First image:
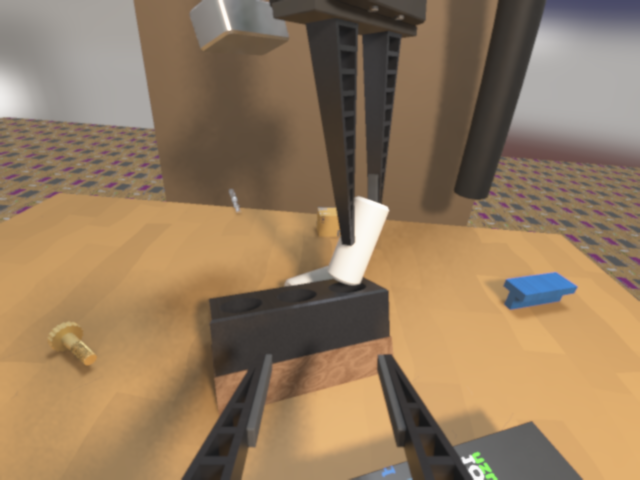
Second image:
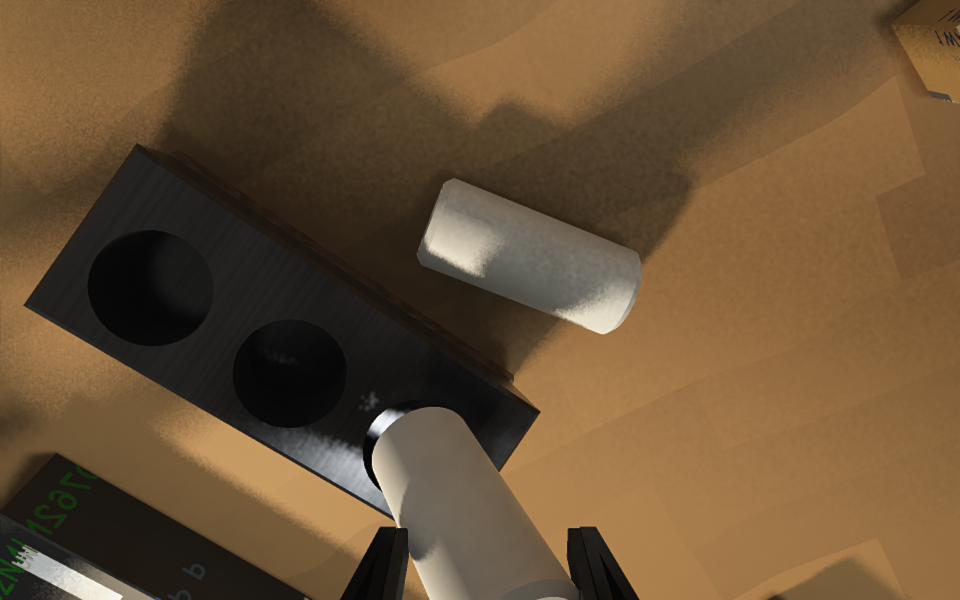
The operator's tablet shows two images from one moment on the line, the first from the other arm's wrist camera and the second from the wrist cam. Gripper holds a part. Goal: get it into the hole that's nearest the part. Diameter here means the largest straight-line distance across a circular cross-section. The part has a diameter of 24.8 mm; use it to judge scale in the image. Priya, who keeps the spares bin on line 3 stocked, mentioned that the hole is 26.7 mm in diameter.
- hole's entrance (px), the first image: (347, 286)
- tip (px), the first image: (342, 278)
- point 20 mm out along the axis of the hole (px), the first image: (345, 259)
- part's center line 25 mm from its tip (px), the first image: (355, 245)
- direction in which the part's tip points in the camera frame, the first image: [-0.34, 0.93, 0.16]
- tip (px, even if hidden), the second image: (418, 445)
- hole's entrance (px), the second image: (416, 451)
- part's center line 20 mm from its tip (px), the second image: (448, 499)
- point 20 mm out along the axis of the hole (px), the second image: (425, 480)
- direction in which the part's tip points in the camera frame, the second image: [-0.40, -0.43, 0.81]
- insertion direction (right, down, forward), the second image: [-0.20, -0.12, 0.97]
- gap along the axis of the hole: 5.6 mm
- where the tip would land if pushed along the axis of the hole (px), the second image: (416, 437)
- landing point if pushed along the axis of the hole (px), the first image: (343, 286)
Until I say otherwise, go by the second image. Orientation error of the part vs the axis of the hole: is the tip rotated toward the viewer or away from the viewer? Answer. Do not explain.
toward
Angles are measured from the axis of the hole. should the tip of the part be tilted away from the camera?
yes
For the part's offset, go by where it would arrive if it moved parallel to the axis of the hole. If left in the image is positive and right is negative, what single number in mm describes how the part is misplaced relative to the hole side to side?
-1.1 mm
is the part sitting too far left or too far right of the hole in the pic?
too far right
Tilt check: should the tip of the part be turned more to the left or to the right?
right
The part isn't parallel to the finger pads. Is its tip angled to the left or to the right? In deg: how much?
24 degrees left
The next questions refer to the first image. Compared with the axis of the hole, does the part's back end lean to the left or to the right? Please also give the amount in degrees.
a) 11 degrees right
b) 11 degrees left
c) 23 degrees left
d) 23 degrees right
d
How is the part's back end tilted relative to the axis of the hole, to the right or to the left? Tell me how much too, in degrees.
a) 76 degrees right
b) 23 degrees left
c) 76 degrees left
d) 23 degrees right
d
